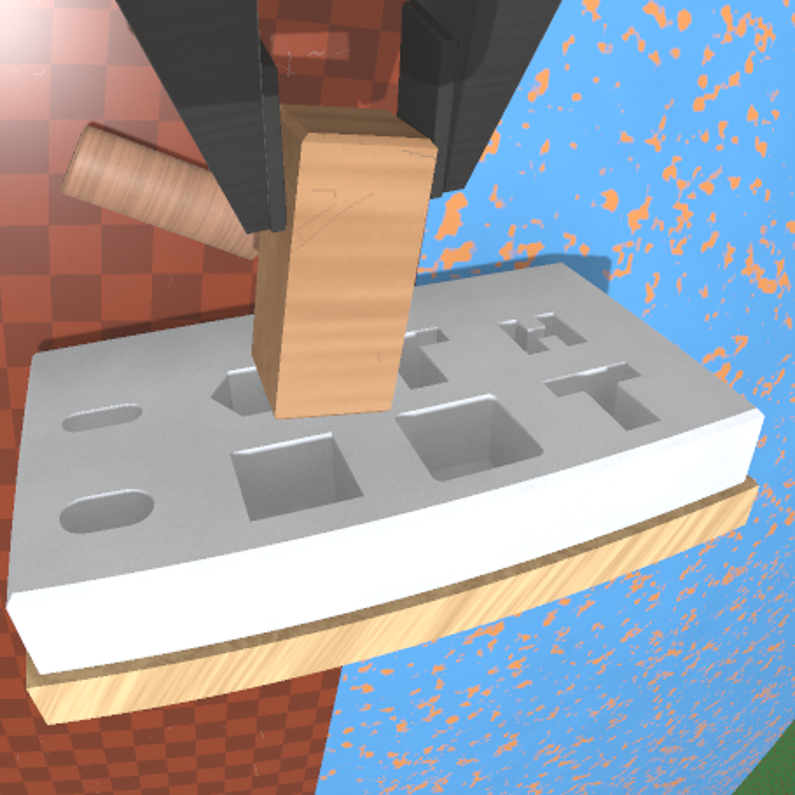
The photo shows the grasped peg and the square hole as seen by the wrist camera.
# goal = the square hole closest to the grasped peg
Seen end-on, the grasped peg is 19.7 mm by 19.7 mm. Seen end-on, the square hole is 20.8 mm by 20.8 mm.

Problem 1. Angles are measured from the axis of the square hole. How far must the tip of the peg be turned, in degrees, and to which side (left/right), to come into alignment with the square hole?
9 degrees, right

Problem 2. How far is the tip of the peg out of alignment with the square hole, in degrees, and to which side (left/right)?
9 degrees, left

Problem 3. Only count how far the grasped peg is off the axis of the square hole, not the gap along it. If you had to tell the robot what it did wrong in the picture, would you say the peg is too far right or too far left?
I'd say it's too far right.

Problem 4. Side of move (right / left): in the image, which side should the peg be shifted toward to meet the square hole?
Left

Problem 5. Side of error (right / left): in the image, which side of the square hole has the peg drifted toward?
Right
